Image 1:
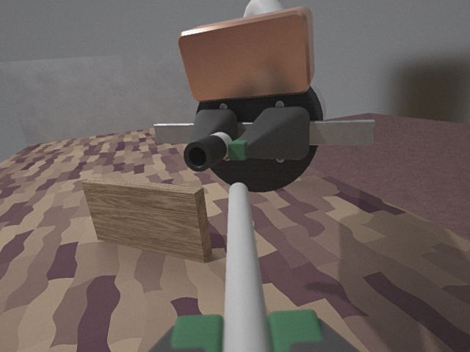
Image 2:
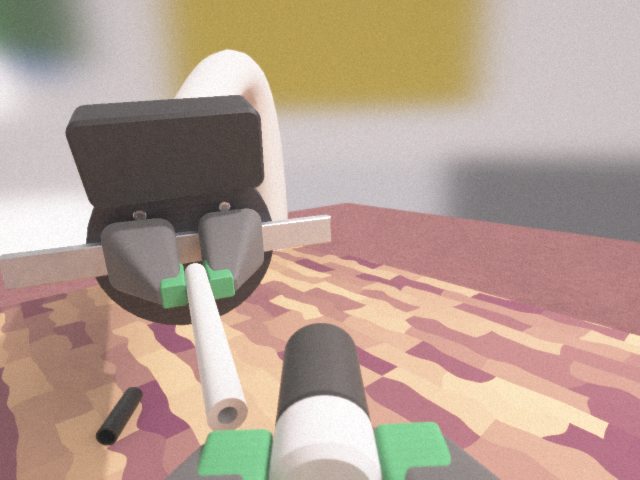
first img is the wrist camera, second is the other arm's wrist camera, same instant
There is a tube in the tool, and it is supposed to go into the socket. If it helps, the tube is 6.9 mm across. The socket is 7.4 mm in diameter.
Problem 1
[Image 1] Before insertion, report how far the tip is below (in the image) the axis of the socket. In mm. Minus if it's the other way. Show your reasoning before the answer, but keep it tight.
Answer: Tip at [238, 191], socket at [197, 157]
Gap along the axis ≈ 1.4 mm
Pushed straight in, it lands at [239, 190]
Its miss has a component of 28.4 px toward the bottom of the picture
Scale that way ≈ 2.58 px/mm
Offset = 28.4 / 2.58 = 11.0 mm
Final answer: +11.0

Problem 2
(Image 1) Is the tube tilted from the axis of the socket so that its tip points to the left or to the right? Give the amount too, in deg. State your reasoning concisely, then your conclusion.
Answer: Tip at [238, 191]
50 mm back along its center line: [243, 282]
If it were straight, that would be at [156, 276]
The difference has a component of 82.6 px to the right
At about 4.71 px/mm, that's 82.6 / 4.71 = 17.5 mm
Its rear end leans asin(17.5 / 50) = 20° that way, so its tip points to the left
Final answer: Left, 20 degrees
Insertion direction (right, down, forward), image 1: [0.34, -0.29, 0.89]
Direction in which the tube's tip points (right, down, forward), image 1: [-0.01, -0.29, 0.96]
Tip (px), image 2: [227, 415]
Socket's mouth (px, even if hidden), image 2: [320, 355]
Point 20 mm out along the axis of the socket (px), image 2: [318, 299]
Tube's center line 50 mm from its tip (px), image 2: [201, 299]
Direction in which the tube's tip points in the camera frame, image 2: [0.37, 0.26, -0.89]
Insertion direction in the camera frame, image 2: [0.02, 0.29, -0.96]
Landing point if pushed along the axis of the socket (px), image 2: [226, 421]
